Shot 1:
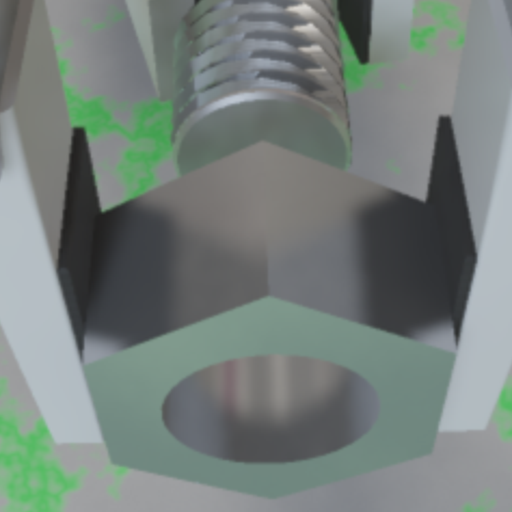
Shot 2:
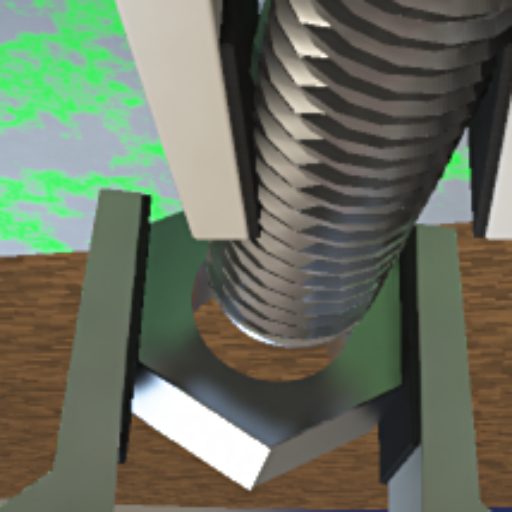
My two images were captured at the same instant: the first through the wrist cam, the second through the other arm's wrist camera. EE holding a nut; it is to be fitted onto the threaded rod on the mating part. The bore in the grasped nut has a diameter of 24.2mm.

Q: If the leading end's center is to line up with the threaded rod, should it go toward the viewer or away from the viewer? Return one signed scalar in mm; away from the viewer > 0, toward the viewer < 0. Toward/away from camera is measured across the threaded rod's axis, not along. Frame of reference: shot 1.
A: -2.2

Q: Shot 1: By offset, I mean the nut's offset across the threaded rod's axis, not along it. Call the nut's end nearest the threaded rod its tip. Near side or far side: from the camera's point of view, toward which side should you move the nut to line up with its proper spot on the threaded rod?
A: Near side

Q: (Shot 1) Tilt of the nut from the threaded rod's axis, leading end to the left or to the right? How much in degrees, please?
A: 0°

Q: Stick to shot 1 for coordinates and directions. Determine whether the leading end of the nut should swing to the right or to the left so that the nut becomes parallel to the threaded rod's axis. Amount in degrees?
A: 0°
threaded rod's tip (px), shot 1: [262, 160]
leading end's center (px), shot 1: [265, 266]
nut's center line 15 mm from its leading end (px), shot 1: [269, 372]
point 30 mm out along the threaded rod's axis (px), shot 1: [269, 358]
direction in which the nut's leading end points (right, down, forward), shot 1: [-0.03, -0.83, 0.56]
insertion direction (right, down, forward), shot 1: [-0.03, -0.83, 0.56]
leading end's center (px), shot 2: [274, 303]
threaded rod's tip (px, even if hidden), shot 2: [291, 270]
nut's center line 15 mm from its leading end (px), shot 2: [259, 343]
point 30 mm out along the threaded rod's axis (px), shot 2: [259, 355]
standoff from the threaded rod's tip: 15.5 mm
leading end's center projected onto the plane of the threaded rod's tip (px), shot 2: [291, 255]
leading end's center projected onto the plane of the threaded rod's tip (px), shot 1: [262, 172]
